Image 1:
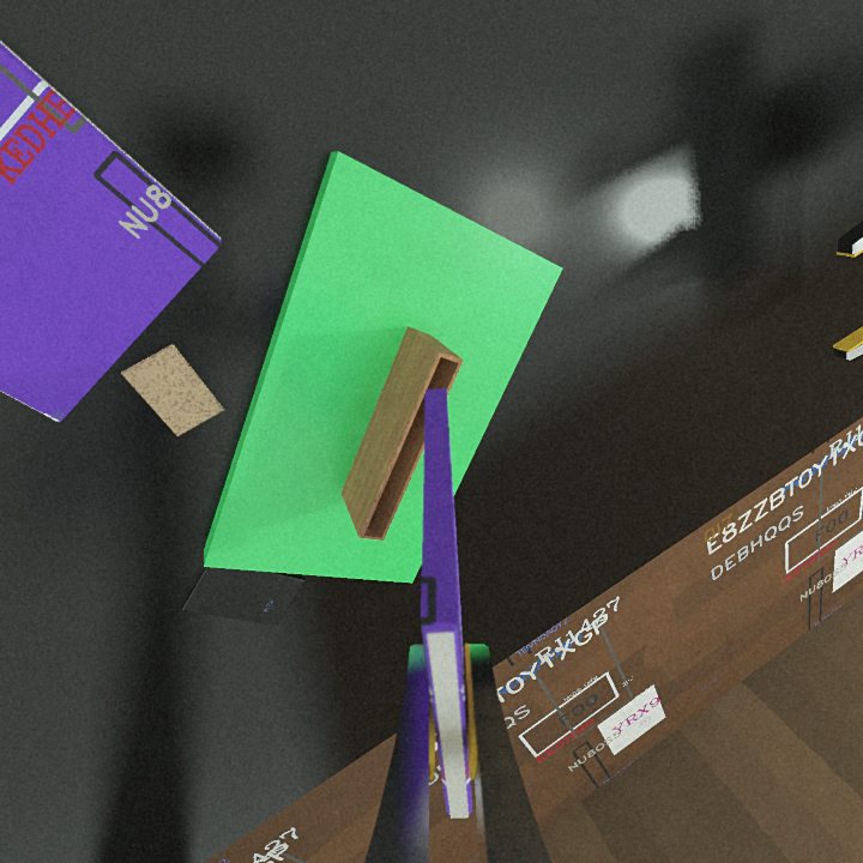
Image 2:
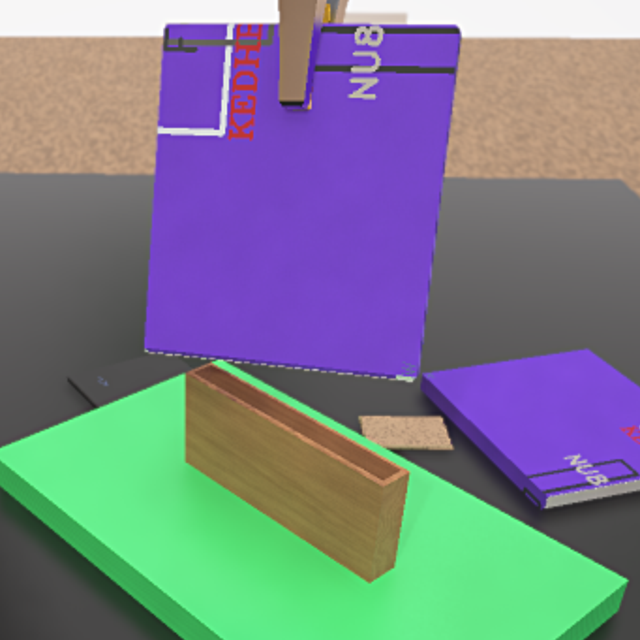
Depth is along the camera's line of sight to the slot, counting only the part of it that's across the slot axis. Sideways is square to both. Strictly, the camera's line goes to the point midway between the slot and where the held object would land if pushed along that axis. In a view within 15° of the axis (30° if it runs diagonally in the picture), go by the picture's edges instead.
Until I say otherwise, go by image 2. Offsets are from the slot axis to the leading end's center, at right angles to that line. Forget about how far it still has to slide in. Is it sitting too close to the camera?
Yes
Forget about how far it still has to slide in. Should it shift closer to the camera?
No
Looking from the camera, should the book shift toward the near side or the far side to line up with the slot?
Far side
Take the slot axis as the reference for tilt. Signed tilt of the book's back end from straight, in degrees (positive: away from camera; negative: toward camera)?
+22°
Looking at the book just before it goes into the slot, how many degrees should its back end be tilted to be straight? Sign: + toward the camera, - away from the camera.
+22°
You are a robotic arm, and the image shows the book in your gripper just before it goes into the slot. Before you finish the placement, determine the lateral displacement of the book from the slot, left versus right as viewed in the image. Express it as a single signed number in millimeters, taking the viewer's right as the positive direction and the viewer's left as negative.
-4 mm
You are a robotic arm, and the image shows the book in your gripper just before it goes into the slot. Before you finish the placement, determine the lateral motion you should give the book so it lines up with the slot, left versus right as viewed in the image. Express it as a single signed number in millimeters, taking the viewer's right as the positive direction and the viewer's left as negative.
+4 mm
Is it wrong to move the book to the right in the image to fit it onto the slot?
No
